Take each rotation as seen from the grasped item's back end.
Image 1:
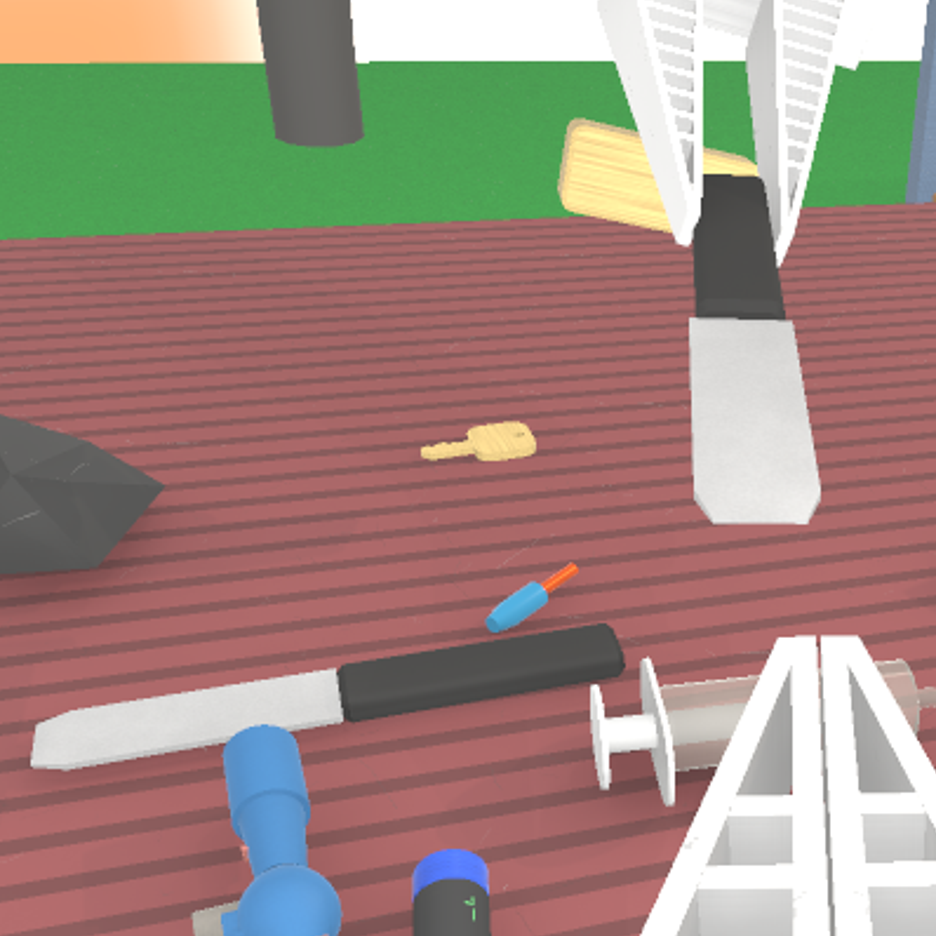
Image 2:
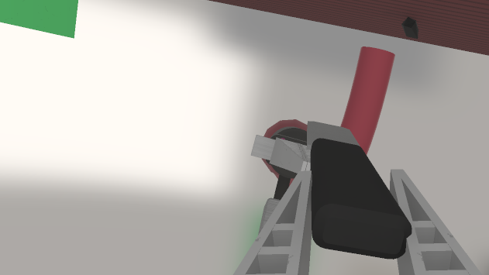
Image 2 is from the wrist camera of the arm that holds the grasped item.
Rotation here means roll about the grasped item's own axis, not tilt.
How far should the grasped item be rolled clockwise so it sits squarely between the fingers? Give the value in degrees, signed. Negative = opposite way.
-13

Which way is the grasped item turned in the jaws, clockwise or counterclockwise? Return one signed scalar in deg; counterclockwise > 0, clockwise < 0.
-13
